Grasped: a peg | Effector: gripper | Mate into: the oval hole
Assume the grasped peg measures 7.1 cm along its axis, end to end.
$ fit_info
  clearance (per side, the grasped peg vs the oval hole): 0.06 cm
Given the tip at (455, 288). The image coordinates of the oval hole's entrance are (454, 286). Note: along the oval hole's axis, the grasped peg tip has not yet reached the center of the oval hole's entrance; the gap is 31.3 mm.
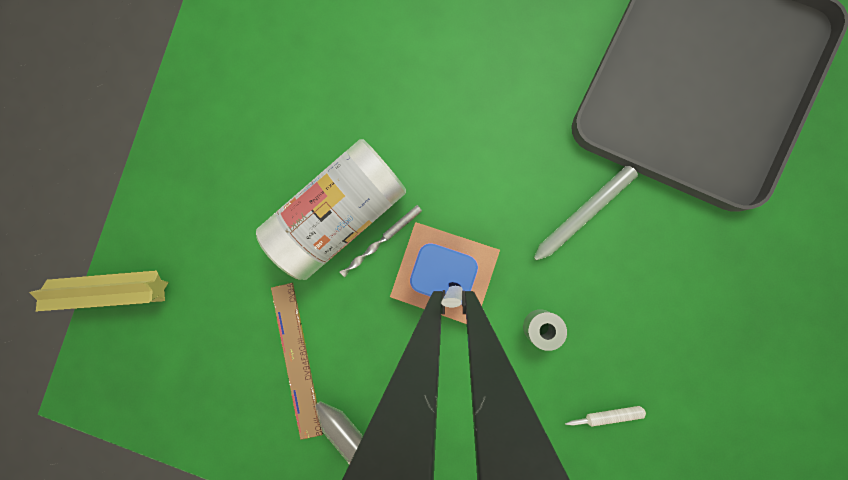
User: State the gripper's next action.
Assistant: Twist the peg 19° clockwise, as seen from its rear end. Then push it straight in.
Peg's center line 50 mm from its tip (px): (453, 297)
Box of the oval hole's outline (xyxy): [448, 282, 461, 290]
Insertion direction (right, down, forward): [0.08, 0.08, 0.99]
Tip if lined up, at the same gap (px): (455, 288)
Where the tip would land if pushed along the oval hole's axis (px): (455, 286)
